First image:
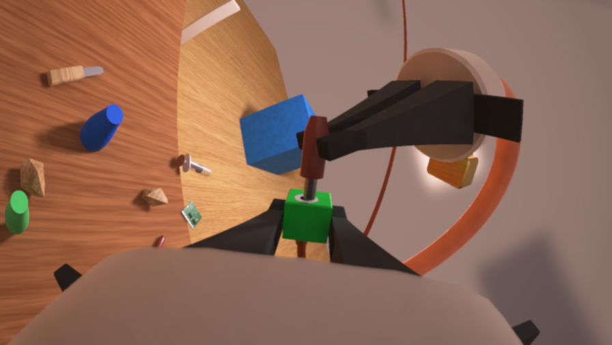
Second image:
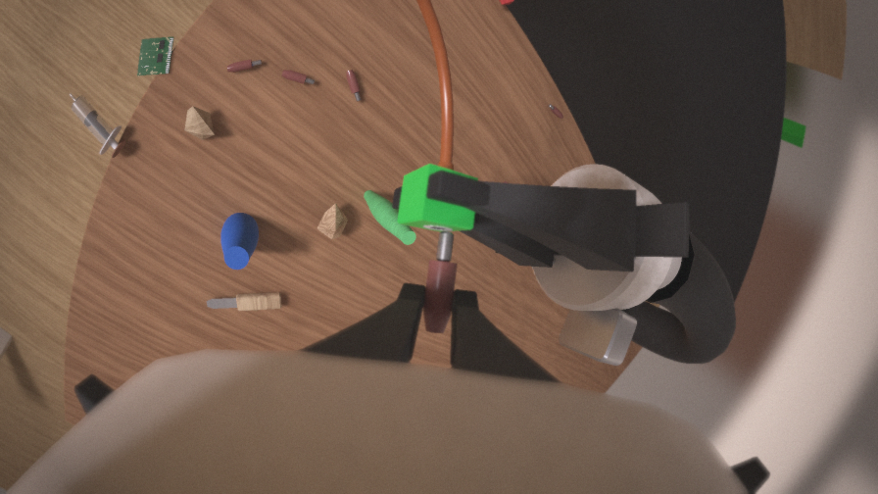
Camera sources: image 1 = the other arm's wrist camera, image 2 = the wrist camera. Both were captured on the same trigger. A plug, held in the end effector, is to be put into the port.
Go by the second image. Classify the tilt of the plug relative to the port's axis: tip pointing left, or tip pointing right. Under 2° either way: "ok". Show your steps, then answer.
Tip at (446, 232)
30 mm back along its center line: (436, 313)
If it were straight, that would be at (436, 313)
The difference has a component of 0.0 px right
At about 2.73 px/mm, that's 0.0 / 2.73 = 0.0 mm
Its tail end leans asin(0.0 / 30) = 0° that way
Answer: ok

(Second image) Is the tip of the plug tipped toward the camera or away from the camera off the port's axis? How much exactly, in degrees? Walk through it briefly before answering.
If it were straight, the plug would be seen about 83° from end-on
It's seen about 83° from end-on
Its tail end leans 83 - 83 = 0°
Answer: 0°

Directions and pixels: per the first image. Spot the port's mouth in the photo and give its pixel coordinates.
(306, 198)

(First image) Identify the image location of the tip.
(308, 199)

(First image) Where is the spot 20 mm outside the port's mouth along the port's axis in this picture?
(311, 156)

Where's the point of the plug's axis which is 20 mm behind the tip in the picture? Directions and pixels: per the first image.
(314, 155)

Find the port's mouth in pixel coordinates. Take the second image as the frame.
(437, 228)

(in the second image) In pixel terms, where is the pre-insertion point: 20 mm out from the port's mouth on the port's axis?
(431, 282)

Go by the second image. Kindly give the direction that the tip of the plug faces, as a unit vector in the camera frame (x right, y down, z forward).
[0.12, -0.99, 0.08]

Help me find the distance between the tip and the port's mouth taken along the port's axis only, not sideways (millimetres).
1.0

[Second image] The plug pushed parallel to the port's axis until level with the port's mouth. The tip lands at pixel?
(447, 229)

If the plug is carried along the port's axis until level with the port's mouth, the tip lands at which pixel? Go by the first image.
(308, 201)
